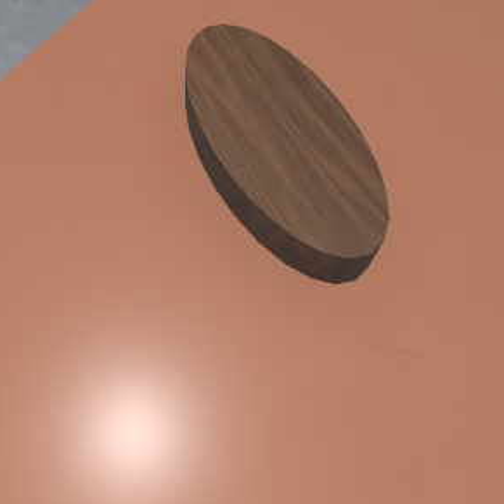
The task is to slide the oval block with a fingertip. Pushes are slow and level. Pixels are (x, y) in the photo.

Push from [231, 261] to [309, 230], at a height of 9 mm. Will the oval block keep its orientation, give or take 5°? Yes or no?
No
